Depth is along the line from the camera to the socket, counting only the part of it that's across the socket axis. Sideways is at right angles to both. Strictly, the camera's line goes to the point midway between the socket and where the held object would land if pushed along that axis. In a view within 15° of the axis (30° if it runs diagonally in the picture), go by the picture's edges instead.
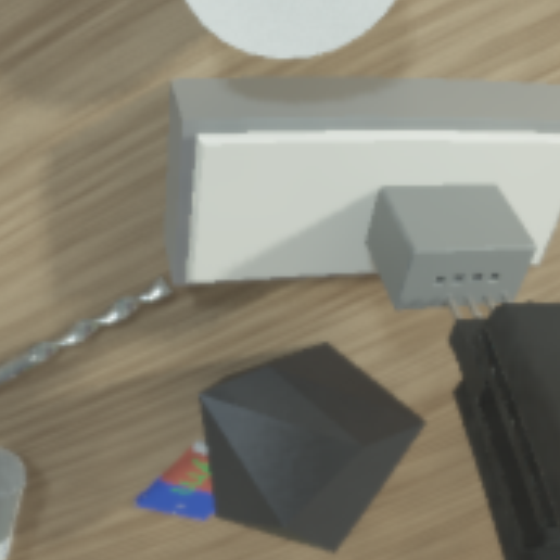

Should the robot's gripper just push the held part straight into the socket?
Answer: Yes. It's lined up and straight, so slide it straight in.
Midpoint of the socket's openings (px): (467, 279)
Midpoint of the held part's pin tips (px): (476, 295)
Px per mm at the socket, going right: 5.9
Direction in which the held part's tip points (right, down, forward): [-0.07, -0.73, 0.68]
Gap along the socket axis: 3.8 mm
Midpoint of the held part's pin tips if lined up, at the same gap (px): (476, 295)
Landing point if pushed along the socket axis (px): (467, 279)
